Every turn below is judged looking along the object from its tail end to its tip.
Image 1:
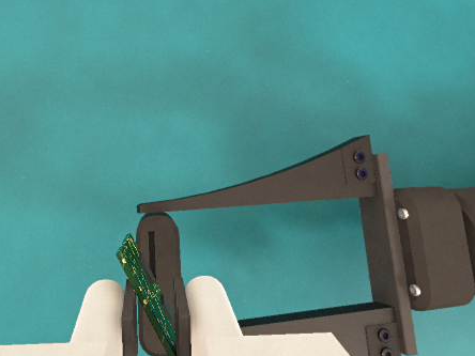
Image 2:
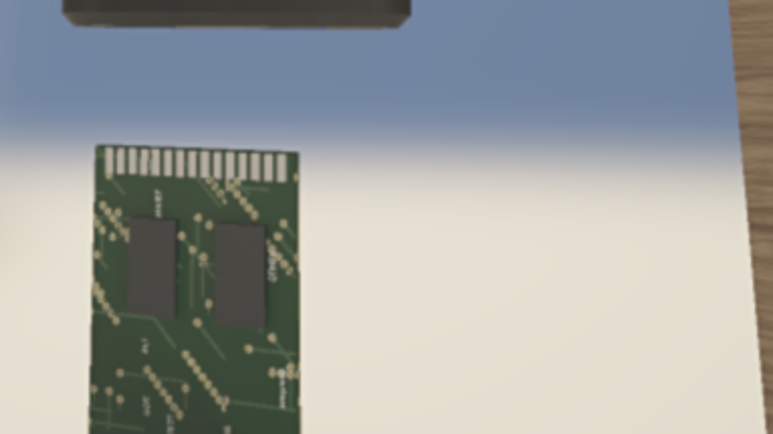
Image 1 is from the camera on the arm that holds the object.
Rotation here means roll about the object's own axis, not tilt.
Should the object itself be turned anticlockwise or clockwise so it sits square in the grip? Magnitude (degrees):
26.9° clockwise
